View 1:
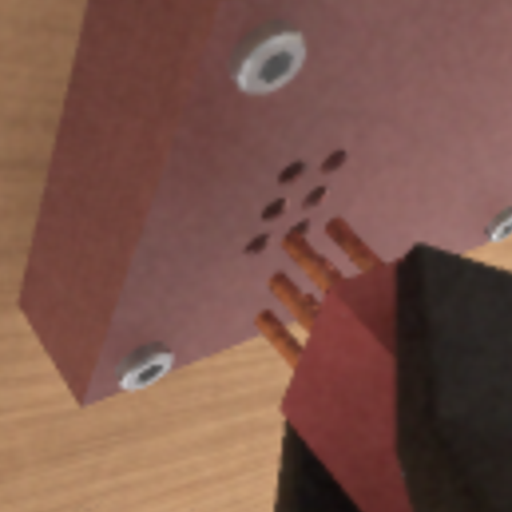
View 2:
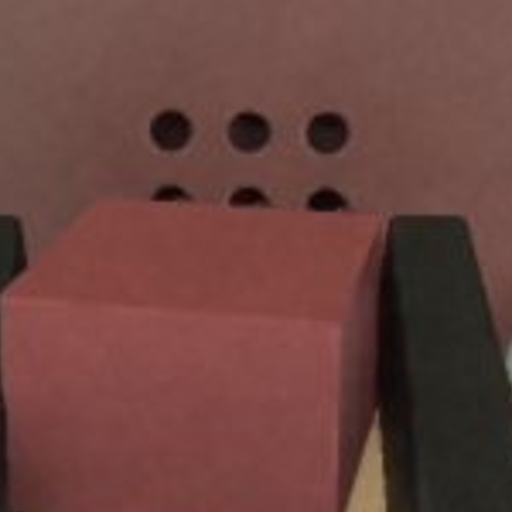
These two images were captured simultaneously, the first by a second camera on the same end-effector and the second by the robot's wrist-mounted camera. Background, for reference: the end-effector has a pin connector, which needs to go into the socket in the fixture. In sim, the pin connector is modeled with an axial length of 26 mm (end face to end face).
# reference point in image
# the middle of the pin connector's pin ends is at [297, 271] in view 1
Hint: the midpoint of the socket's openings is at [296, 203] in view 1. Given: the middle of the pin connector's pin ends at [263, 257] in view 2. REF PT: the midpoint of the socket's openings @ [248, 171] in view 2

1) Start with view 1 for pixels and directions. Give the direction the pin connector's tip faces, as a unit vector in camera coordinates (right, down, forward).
[-0.64, -0.65, 0.42]
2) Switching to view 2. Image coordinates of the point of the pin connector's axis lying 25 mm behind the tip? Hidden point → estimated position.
[167, 419]
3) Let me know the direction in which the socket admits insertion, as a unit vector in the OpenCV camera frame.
[0.10, -0.22, 0.97]
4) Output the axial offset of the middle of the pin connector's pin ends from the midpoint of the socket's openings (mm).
6.2 mm
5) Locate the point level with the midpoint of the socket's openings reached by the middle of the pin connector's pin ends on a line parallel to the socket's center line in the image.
[269, 227]
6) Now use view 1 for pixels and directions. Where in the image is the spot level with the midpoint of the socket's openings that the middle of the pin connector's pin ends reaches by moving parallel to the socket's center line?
[260, 222]
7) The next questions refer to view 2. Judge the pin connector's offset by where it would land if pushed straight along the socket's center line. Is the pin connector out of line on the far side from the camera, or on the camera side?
On the far side from the camera, 3.4 mm.
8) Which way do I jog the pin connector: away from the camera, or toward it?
toward
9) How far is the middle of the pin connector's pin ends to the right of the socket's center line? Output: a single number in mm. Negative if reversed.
2.2
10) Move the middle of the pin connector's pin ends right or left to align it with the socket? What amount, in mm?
Left, 2.2 mm
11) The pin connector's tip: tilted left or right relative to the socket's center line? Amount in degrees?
Right, 7 degrees
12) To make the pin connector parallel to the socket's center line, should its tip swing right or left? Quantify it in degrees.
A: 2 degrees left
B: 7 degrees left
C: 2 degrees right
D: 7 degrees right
B
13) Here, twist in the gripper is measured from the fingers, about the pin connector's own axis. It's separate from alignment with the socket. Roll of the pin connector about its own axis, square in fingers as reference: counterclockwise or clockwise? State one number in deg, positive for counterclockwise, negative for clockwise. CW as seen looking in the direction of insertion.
0
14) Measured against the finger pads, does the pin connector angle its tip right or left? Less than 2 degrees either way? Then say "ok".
Right
